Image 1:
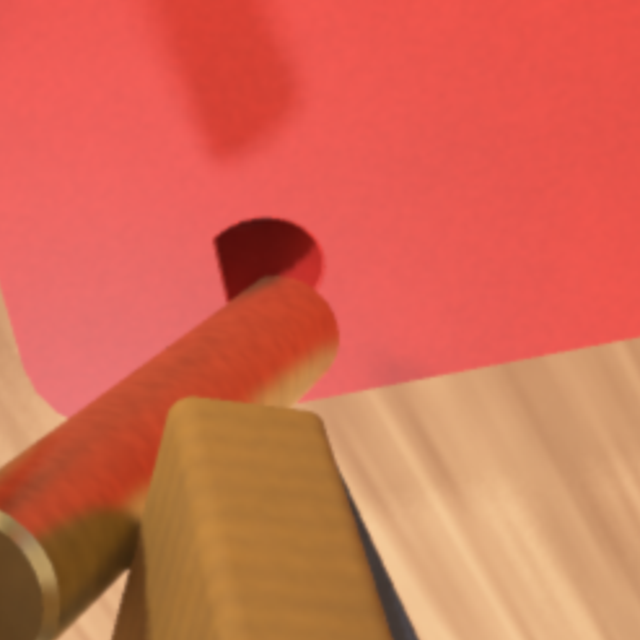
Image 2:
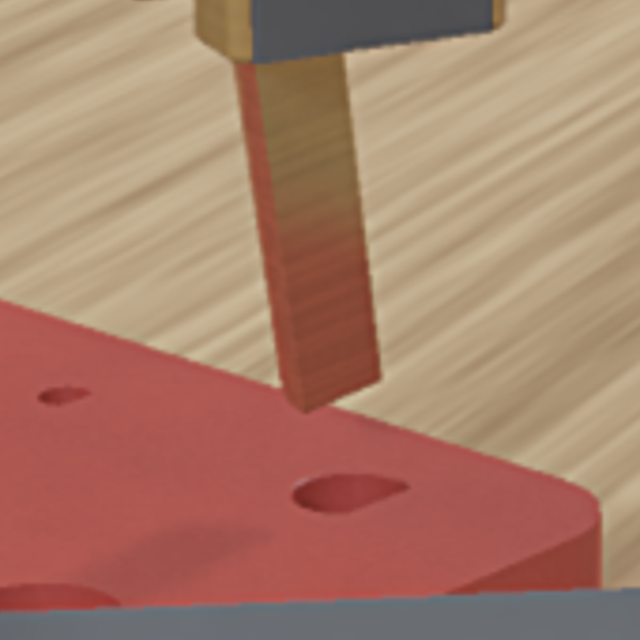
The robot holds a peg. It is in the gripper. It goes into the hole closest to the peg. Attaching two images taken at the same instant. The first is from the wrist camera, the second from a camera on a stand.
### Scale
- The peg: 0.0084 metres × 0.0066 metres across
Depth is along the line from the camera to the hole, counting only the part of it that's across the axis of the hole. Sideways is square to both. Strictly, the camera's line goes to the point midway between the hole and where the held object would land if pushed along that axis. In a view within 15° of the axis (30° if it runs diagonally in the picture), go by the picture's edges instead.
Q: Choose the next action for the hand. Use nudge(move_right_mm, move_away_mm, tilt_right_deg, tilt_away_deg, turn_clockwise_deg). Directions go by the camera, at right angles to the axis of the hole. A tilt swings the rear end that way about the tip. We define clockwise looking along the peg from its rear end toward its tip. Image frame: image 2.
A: nudge(1.2, 1.0, 4, 34, -22)
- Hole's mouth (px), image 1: [261, 270]
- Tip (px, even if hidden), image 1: [284, 330]
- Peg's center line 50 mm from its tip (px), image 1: [27, 547]
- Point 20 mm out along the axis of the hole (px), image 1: [311, 434]
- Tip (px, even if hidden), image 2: [332, 380]
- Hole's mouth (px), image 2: [349, 491]
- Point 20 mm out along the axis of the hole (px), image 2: [344, 259]
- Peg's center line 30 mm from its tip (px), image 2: [300, 145]
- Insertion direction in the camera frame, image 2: [0.01, 0.92, 0.38]
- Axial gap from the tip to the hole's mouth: 10 mm
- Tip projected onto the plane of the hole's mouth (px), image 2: [334, 496]
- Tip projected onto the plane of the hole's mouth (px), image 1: [260, 254]
